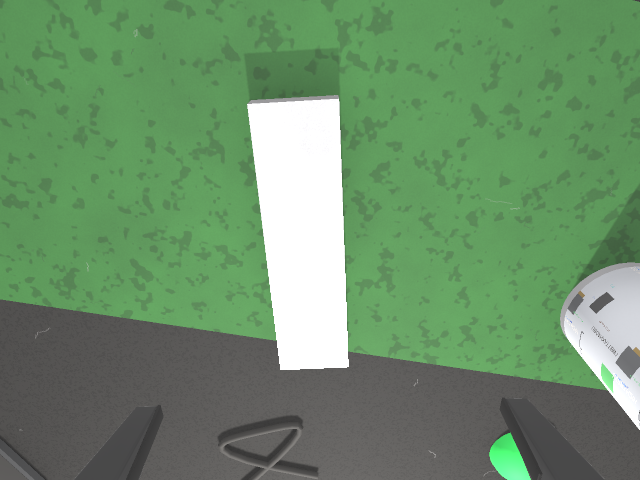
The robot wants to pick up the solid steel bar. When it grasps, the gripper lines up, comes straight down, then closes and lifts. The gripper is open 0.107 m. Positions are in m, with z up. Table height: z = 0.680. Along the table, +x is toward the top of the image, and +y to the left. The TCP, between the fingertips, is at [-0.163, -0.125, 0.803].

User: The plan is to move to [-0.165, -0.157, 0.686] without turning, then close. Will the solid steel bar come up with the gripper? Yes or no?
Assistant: No
